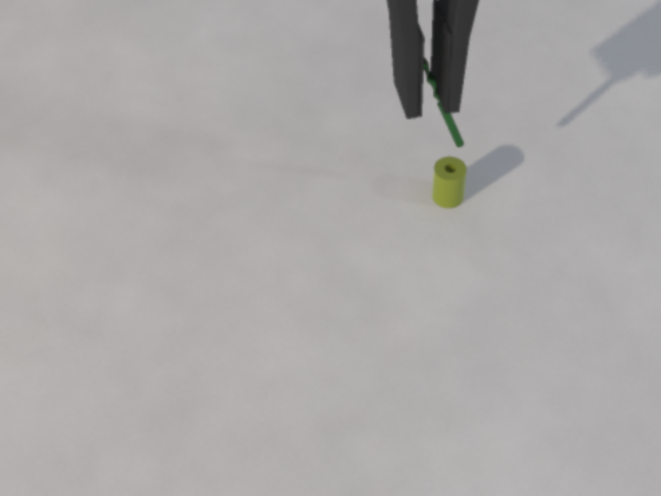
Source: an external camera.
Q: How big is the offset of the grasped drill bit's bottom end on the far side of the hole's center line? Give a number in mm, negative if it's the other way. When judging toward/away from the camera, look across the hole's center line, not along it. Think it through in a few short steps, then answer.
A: Bottom at [460, 144], hole at [450, 168]
Gap along the axis ≈ 11.5 mm
Pushed straight in, it lands at [458, 167]
Its miss has a component of 1.9 px farther from the camera
Scale that way ≈ 2.1 px/mm
Offset = 1.9 / 2.1 = 0.9 mm
=> 0.9
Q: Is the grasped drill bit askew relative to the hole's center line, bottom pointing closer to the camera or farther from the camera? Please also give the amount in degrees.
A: Farther, 5°
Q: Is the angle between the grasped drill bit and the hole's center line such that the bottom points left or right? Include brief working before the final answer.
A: Bottom at [460, 144]
30 mm back along its center line: [434, 88]
If it were straight, that would be at [466, 81]
The difference has a component of 30.6 px left
At about 3.06 px/mm, that's 30.6 / 3.06 = 10.0 mm
Its rear end leans asin(10.0 / 30) = 19° that way, so its bottom points right
=> Right
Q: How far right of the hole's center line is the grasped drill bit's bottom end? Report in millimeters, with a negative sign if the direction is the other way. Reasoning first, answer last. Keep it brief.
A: Bottom at [460, 144], hole at [450, 168]
Gap along the axis ≈ 11.5 mm
Pushed straight in, it lands at [458, 167]
Its miss has a component of 7.7 px right
Scale that way ≈ 2.86 px/mm
Offset = 7.7 / 2.86 = 2.7 mm
=> 2.7
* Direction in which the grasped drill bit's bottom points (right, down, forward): [0.36, 0.64, 0.68]
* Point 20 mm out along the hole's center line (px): [453, 128]
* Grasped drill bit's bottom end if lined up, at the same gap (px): [452, 145]
